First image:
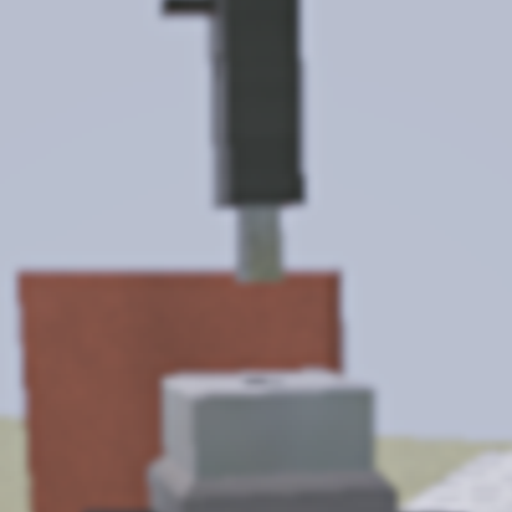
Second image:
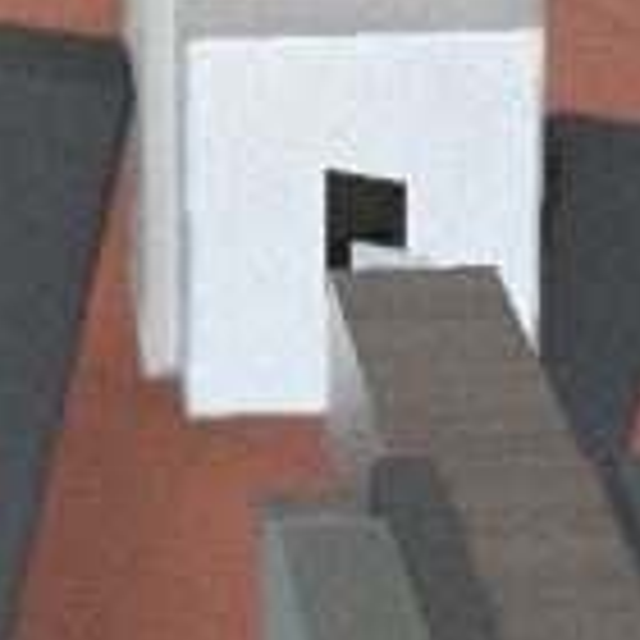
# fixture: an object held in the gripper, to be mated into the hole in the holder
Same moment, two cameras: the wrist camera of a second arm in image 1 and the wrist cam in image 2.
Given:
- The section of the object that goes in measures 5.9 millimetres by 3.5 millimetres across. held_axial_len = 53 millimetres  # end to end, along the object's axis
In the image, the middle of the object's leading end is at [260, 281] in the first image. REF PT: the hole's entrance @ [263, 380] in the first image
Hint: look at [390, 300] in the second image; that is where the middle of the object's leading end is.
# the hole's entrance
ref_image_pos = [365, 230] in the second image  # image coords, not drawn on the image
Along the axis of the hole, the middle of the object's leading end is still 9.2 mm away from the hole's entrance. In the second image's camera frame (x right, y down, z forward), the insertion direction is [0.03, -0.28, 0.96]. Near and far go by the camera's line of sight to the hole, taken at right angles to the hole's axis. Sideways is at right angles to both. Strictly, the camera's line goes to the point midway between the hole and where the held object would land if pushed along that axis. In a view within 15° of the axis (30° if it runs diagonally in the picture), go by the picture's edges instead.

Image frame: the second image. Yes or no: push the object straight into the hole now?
Yes. It's lined up and straight, so guide it straight in.

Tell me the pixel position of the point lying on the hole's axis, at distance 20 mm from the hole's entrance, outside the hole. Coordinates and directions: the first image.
[257, 163]

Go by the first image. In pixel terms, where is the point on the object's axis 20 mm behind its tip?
[254, 60]

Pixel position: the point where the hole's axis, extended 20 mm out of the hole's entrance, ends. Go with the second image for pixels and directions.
[423, 392]

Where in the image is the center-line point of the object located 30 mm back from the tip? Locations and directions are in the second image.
[495, 589]

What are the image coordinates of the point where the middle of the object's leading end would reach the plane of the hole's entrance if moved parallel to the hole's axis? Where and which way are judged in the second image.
[365, 230]

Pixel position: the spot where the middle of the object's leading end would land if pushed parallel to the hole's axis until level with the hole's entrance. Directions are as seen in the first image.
[263, 380]

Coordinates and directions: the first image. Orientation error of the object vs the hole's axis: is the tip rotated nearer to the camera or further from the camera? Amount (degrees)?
0.0°
